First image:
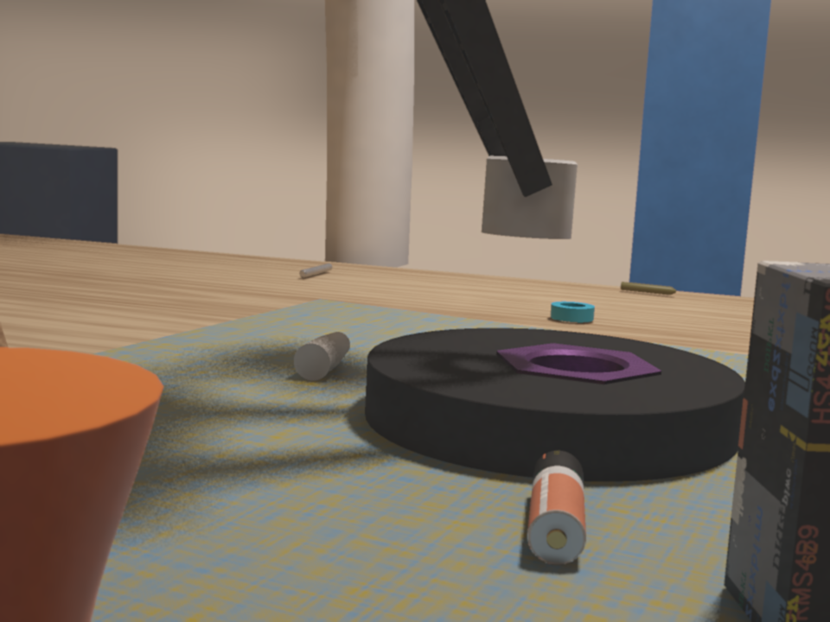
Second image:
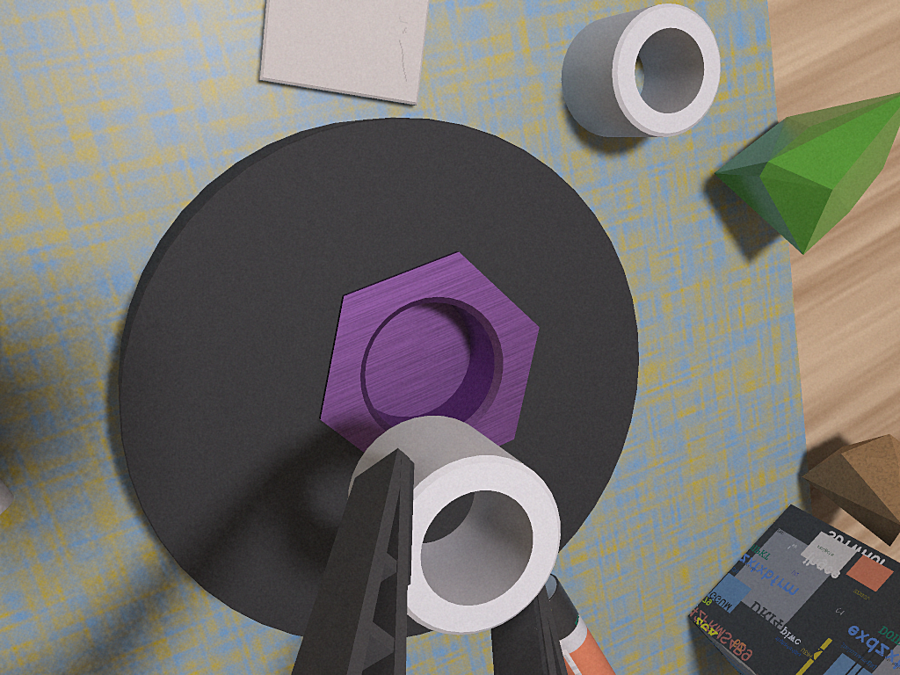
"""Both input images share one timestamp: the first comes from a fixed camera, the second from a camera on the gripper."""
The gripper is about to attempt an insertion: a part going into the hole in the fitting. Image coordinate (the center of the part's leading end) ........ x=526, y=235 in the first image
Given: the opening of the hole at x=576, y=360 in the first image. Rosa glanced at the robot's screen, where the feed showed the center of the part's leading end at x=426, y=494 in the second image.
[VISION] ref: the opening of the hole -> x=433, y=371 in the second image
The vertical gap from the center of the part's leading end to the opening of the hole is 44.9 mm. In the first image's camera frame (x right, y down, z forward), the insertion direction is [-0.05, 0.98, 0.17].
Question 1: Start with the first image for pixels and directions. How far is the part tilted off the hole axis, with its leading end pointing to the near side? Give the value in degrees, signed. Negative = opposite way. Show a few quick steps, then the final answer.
If it were straight, the part would be seen about 85° from end-on
It's seen about 87° from end-on
Its tail end leans 87 - 85 = 2° to the far side, so its leading end points to the near side
Answer: 2
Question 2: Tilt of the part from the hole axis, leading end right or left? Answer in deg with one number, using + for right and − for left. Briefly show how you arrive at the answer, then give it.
Leading end at x=526, y=235
10 mm back along its center line: x=528, y=207
If it were straight, that would be at x=527, y=207
The difference has a component of 0.3 px right
At about 2.8 px/mm, that's 0.3 / 2.8 = 0.1 mm
Its tail end leans asin(0.1 / 10) = 1° that way, so its leading end points left
Answer: -1
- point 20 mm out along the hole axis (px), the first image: x=581, y=306
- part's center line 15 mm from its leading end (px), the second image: x=453, y=521
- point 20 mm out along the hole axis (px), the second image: x=463, y=393
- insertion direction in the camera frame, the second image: [-0.35, -0.21, 0.91]
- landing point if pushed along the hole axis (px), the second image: x=366, y=425
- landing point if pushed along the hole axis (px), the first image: x=517, y=356
